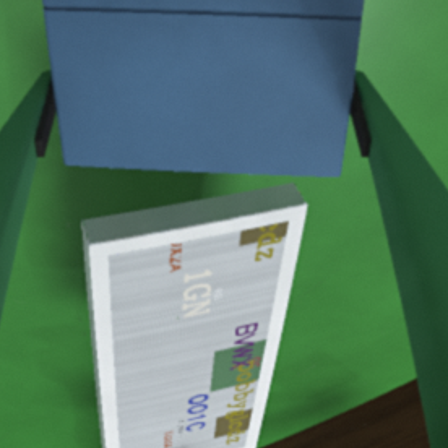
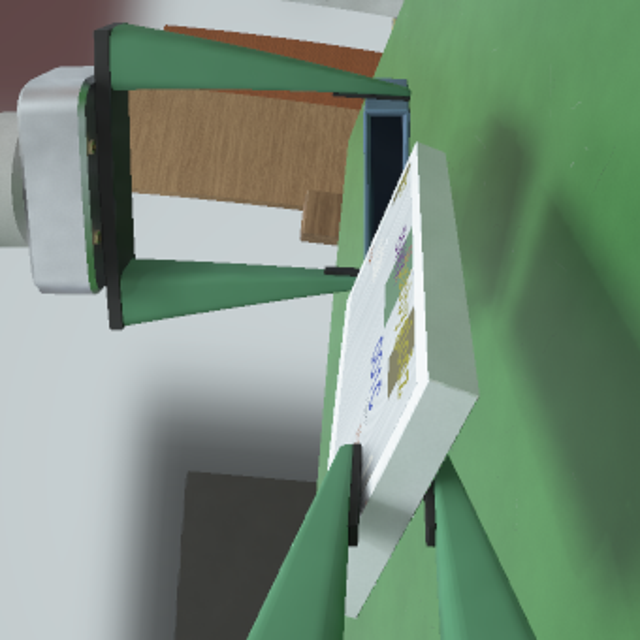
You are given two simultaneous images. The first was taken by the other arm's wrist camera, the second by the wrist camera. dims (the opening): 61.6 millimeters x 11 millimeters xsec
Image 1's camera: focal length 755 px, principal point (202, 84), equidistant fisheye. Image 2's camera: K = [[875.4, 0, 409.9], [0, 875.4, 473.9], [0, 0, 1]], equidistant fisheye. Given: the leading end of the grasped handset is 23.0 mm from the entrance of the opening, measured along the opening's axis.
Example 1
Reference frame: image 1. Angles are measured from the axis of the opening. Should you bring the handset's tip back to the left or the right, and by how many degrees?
The left, 3.1°
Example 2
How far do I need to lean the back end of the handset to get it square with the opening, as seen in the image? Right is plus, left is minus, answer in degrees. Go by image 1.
3.1°
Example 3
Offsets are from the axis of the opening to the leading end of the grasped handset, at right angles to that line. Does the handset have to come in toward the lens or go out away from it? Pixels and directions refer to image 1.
in
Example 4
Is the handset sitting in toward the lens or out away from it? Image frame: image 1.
out
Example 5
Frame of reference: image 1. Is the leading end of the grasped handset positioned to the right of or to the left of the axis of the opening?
Left
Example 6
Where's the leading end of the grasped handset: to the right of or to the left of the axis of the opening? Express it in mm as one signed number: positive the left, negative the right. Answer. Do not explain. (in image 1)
2
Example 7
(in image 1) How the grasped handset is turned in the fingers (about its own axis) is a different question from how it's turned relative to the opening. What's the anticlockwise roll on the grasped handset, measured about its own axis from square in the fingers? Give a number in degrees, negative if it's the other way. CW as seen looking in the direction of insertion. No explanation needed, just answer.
-21.8
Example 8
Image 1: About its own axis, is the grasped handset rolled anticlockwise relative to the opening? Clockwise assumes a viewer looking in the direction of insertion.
No
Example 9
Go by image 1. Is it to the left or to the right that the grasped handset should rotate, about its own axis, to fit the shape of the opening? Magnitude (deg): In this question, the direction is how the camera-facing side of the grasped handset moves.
Left, 21.8 degrees
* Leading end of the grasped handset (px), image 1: (197, 212)
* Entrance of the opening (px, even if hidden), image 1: (202, 152)
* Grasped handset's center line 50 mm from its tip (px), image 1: (189, 327)
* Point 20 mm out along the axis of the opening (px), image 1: (202, 211)
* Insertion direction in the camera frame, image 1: [0.00, -0.83, -0.56]
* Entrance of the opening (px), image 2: (386, 202)
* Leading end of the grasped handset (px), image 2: (394, 228)
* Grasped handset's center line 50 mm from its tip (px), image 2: (392, 297)
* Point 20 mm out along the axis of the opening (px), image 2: (385, 220)
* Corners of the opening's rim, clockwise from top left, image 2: (370, 116), (403, 116), (401, 283), (370, 283)
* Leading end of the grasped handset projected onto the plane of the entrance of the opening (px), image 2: (394, 207)
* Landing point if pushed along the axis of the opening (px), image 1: (196, 145)
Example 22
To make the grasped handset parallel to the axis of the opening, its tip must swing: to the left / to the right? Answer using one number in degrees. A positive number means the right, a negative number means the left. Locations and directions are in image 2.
-0.4
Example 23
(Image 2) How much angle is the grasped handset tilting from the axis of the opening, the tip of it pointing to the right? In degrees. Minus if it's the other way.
0.4
